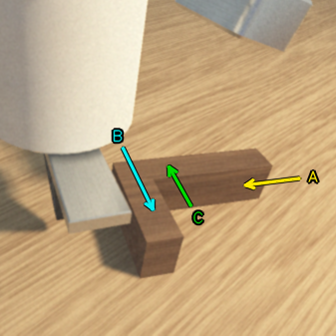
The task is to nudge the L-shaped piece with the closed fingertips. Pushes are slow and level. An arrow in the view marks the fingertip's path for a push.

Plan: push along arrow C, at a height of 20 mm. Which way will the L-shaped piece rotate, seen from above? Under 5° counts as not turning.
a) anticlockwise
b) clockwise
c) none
c
